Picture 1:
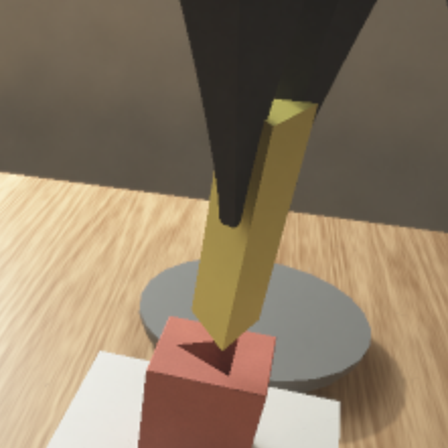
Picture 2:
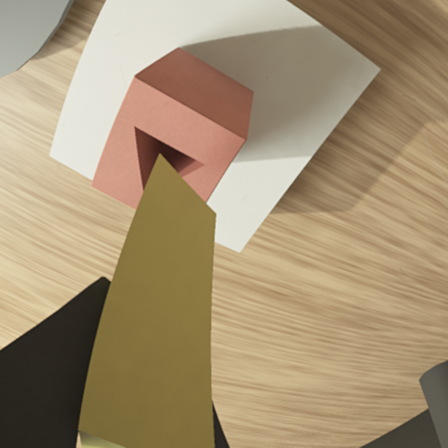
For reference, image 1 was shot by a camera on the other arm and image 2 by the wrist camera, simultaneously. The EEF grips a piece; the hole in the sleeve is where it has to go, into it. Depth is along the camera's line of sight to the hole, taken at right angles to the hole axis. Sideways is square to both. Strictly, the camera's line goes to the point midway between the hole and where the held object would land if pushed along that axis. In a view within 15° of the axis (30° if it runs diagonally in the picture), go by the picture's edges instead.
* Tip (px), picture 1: (224, 326)
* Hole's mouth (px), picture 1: (214, 352)
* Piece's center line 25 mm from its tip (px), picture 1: (241, 248)
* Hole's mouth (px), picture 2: (160, 164)
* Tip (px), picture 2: (171, 197)
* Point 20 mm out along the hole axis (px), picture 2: (138, 205)
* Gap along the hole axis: 14 mm
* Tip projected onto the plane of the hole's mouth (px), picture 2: (182, 170)
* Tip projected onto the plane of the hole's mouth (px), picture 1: (216, 364)
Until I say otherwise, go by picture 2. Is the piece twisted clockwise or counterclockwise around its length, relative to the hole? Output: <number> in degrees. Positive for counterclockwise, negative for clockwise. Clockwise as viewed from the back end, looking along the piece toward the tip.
-23.4
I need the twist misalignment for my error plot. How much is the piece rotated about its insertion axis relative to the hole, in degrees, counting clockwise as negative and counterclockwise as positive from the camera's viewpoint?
-23.4°
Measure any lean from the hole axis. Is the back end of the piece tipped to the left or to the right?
right
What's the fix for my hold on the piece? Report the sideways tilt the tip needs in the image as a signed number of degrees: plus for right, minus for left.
3.4°
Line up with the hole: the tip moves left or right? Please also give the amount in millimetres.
Left, 6 mm
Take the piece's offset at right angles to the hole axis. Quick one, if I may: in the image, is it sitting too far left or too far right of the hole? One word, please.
right
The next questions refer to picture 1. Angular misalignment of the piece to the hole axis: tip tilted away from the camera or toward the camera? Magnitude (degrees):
Away, 3.4°
